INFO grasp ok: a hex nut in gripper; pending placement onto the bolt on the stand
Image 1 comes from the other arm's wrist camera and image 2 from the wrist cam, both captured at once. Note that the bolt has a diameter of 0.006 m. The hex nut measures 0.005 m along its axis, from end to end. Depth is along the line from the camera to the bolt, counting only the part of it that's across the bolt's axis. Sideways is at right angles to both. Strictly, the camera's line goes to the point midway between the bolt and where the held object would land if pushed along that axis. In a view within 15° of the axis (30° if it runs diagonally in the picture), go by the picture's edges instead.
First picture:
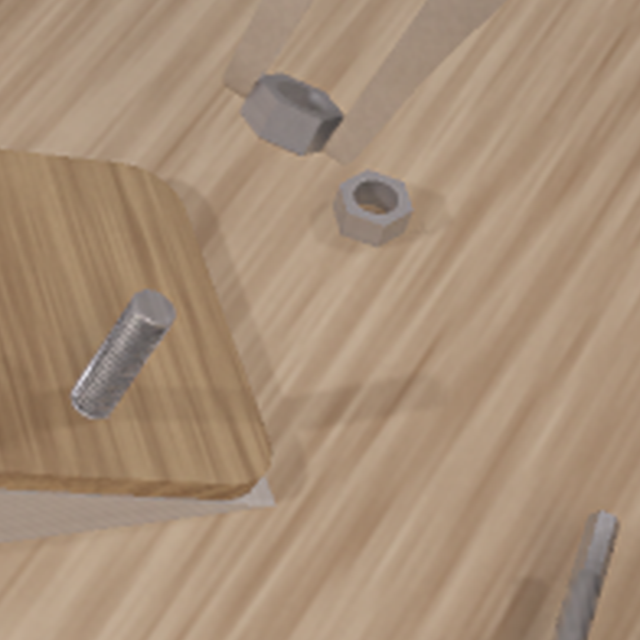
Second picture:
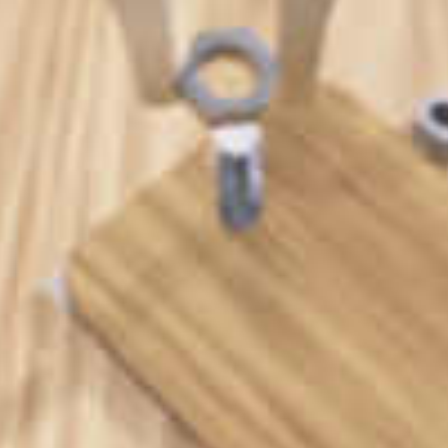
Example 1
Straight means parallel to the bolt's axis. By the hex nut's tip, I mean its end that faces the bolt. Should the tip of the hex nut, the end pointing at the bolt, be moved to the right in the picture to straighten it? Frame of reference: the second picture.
Yes
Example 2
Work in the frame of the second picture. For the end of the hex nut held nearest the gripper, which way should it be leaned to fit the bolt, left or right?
left
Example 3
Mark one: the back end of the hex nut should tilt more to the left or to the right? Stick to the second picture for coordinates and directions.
left
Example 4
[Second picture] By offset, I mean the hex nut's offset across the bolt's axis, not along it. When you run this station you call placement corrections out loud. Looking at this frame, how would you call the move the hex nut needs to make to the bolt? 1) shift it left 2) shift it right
2
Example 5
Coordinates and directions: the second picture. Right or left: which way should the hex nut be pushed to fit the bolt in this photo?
It should be pushed to the right.
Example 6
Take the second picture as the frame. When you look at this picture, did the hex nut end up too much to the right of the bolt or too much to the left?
left
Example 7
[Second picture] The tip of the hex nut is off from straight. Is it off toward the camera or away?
away
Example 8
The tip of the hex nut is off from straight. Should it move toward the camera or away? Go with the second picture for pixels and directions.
toward
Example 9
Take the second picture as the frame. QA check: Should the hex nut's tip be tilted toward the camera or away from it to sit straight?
The tip should be tilted 14° toward the camera.
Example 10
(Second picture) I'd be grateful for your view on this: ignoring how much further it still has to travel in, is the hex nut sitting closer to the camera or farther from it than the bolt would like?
closer
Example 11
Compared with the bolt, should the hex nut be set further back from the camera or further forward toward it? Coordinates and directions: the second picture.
Further back
